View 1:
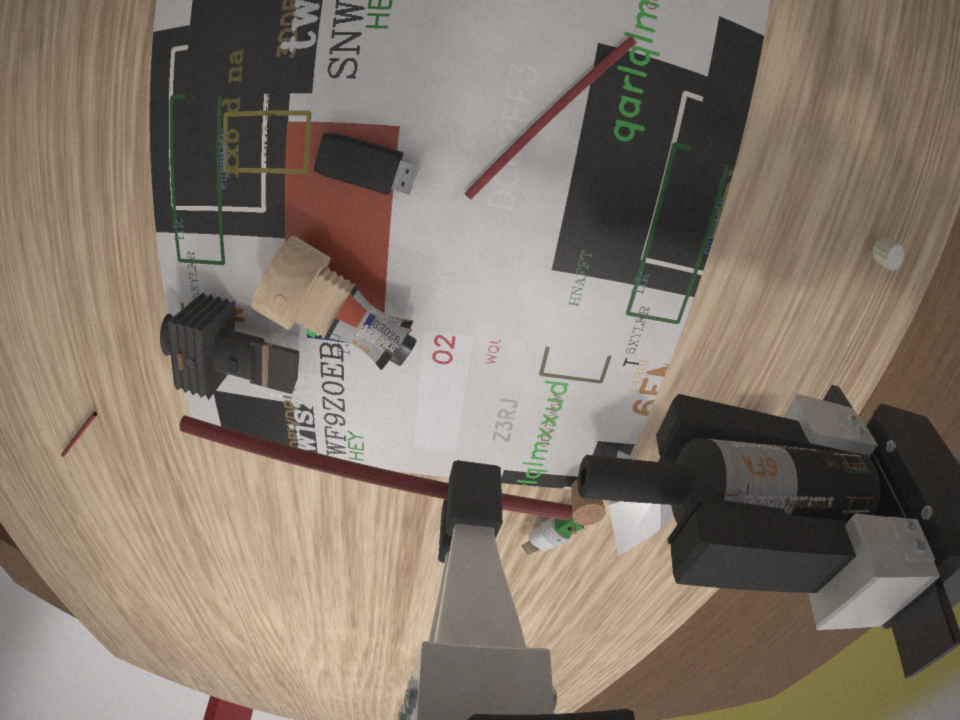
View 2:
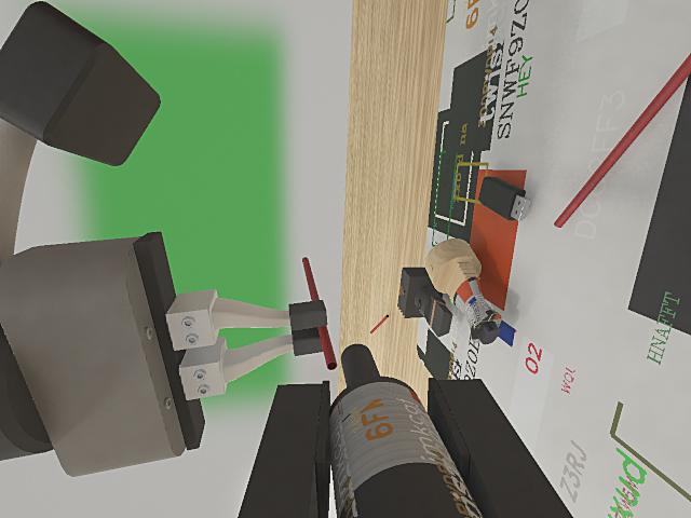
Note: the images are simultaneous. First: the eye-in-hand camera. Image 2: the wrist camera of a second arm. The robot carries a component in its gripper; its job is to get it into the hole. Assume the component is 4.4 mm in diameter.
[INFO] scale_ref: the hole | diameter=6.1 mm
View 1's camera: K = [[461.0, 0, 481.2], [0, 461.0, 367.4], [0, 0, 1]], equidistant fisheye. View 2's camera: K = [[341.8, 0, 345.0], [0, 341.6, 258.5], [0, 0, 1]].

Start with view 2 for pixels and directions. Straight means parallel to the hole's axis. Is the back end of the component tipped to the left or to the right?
left
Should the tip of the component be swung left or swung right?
It should be swung left.
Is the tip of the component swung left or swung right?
It's swung right.
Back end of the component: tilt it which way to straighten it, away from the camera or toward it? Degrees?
Away from the camera, 11°
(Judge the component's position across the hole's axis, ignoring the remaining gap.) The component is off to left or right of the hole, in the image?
Left
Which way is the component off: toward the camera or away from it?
Away from the camera, 3.2 mm.
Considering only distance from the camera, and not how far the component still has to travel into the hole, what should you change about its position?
Move it closer to the camera
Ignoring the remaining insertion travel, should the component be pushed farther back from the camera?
No.
